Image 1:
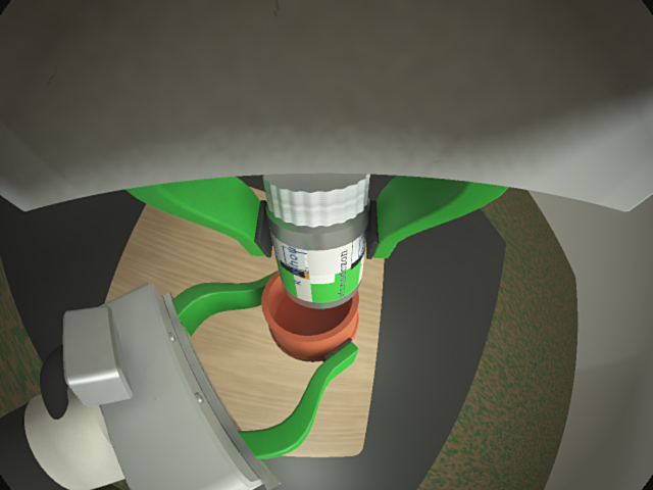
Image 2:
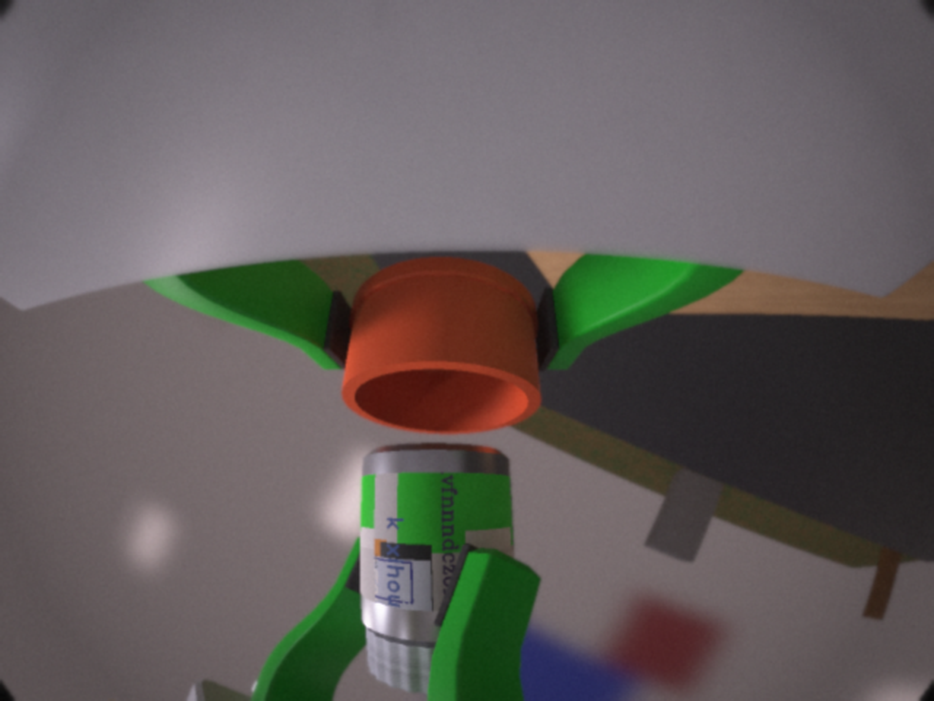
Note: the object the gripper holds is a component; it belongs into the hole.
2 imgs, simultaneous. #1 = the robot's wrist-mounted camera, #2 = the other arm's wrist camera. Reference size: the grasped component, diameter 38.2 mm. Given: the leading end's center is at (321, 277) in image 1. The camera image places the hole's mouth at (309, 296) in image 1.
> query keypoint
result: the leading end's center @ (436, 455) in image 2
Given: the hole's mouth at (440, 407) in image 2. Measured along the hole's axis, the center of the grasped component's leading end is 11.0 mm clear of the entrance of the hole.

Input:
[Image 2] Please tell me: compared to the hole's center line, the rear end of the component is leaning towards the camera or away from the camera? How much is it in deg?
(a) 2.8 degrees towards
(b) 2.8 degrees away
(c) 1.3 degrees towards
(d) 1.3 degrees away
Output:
b

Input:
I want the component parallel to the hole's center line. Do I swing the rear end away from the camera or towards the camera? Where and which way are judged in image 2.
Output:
towards

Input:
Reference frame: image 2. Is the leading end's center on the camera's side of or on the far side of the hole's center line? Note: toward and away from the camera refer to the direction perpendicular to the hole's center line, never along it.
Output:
far side

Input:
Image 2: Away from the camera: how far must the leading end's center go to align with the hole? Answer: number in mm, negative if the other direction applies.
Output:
-7.4

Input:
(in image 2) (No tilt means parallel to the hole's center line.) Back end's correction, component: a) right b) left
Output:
b

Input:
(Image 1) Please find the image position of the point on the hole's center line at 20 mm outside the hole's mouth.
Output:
(305, 272)

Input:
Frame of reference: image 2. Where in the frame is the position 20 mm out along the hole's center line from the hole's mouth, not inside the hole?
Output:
(439, 485)

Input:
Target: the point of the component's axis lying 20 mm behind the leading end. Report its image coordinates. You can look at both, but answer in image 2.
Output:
(436, 531)

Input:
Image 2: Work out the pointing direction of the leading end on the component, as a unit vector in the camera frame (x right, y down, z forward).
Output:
[-0.03, -0.90, 0.45]

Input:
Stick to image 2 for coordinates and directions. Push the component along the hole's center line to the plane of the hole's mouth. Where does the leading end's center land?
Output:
(437, 416)

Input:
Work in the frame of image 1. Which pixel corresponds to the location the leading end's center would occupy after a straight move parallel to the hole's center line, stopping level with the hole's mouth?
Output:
(322, 290)

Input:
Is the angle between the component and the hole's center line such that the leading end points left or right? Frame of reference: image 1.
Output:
left

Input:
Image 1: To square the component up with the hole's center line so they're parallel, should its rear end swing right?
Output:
no
